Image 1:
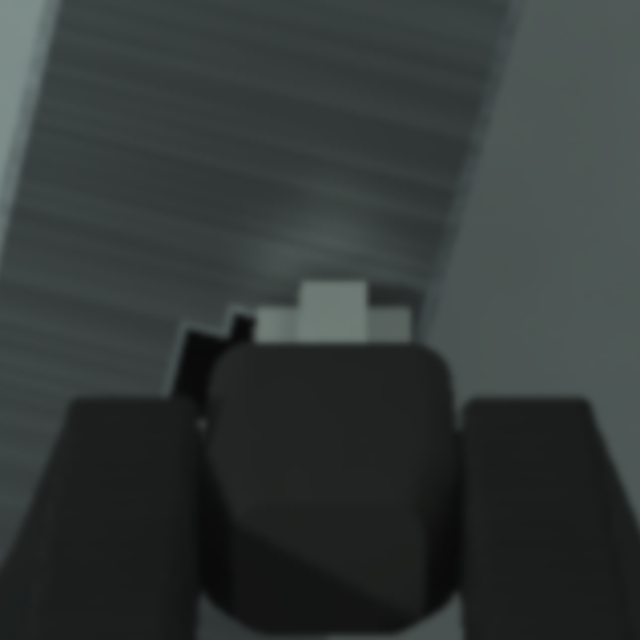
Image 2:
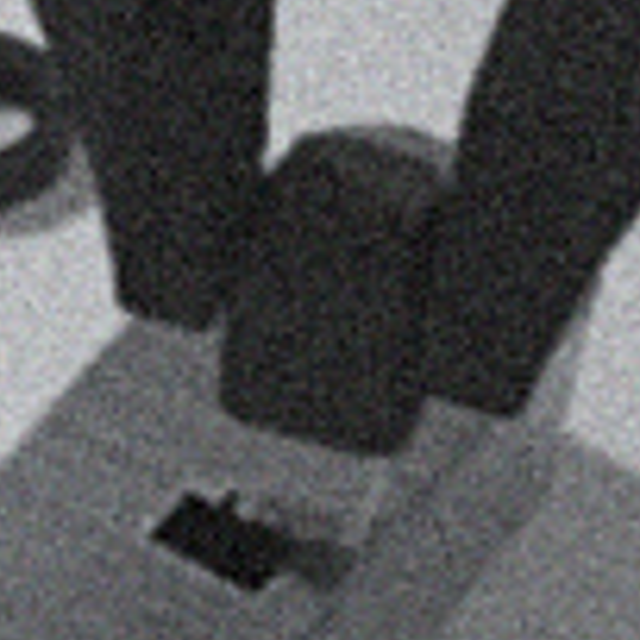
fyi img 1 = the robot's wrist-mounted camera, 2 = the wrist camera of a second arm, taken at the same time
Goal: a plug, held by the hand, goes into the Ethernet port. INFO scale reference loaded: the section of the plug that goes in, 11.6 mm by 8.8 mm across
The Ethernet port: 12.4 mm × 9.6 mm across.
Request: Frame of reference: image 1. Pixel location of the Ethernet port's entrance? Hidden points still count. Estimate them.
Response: [251, 388]

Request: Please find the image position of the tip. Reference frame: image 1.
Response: [334, 347]

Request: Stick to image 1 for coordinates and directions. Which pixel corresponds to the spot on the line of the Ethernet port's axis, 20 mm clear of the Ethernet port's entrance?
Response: [241, 495]

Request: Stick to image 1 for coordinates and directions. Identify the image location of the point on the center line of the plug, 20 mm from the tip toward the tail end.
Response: [331, 452]

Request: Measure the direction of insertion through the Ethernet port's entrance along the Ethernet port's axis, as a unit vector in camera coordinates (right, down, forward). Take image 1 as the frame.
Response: [0.01, -0.28, 0.96]

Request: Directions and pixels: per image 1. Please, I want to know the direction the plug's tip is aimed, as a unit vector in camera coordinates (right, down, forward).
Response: [0.01, -0.27, 0.96]

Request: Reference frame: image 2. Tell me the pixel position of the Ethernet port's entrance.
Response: [221, 542]

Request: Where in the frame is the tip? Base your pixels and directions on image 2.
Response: [308, 508]

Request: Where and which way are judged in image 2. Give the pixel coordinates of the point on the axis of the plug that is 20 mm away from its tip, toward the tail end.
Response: [331, 349]

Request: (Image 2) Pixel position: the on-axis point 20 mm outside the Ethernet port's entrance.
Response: [239, 388]

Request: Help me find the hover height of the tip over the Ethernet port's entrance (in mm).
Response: 2.5

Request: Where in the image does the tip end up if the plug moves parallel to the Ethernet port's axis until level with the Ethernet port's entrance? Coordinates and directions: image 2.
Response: [305, 526]

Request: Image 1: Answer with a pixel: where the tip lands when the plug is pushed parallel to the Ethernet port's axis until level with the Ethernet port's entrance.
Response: [334, 335]

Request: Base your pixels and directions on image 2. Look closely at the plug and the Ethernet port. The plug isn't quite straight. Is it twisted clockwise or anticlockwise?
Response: anticlockwise

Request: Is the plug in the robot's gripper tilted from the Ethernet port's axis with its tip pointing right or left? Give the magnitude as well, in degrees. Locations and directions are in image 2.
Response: 0°

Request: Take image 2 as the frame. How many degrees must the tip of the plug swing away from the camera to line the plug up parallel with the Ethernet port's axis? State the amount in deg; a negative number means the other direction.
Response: 0

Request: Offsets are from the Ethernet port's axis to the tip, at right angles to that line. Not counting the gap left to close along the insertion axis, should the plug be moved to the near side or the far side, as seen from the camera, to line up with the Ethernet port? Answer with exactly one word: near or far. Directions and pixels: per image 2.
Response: near

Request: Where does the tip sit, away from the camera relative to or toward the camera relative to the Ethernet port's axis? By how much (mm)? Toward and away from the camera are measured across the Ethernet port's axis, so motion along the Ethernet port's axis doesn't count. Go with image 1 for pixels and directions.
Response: 4.8 mm toward

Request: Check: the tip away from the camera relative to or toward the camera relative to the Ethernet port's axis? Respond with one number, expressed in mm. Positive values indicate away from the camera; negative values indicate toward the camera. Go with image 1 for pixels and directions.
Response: -4.8
